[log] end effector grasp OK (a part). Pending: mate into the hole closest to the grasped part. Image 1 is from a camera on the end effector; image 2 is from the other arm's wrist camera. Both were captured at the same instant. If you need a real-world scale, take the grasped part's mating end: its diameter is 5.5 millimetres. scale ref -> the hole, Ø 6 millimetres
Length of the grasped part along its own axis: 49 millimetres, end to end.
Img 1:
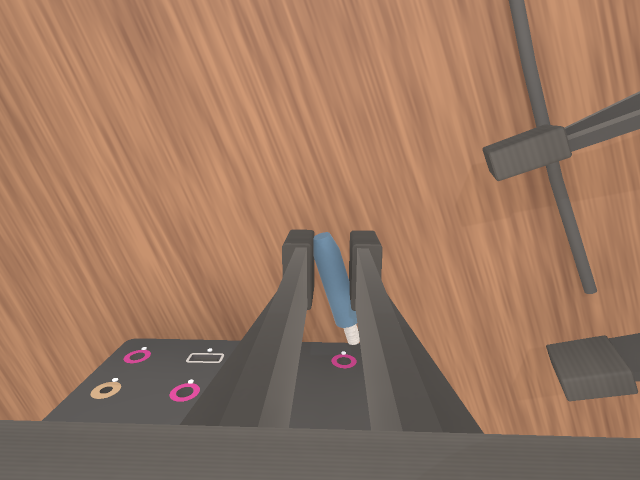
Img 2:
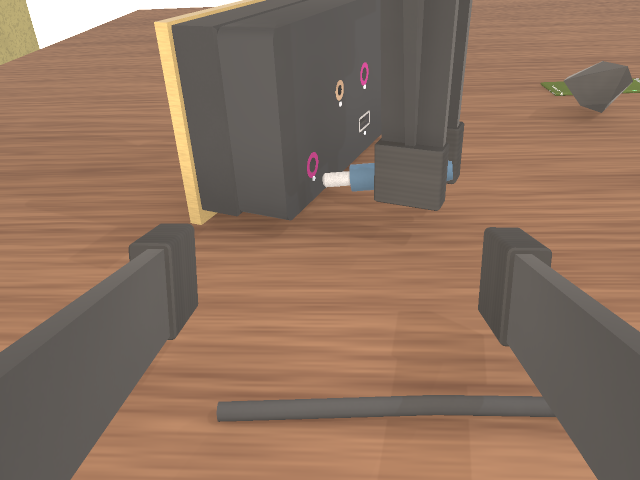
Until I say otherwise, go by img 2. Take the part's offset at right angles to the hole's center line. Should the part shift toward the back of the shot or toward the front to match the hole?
Toward the back
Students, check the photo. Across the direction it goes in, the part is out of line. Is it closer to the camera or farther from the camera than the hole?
Closer
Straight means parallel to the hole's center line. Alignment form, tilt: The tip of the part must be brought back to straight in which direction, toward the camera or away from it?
The tip must be brought back 13° away from the camera.
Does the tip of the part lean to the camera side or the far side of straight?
It leans to the camera side, by 13°.
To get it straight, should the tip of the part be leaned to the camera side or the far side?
Lean it 13° to the far side.
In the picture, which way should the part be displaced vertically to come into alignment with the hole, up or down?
Up
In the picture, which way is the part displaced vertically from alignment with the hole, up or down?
Down
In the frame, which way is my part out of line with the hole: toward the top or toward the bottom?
bottom
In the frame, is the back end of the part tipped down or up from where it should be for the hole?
up
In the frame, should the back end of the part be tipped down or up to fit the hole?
down
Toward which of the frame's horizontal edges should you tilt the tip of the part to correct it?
Toward the top edge
